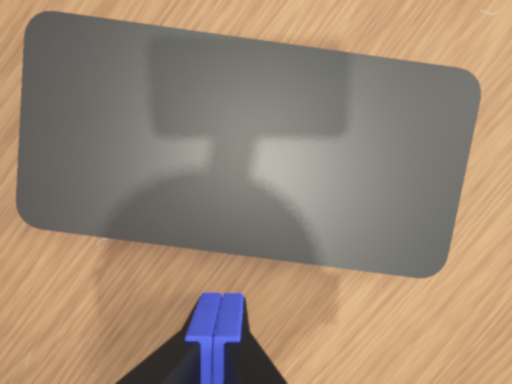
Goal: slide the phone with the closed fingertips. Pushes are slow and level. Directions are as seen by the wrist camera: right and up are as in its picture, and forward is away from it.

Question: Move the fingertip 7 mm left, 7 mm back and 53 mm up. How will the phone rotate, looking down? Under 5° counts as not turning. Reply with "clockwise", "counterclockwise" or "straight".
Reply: clockwise
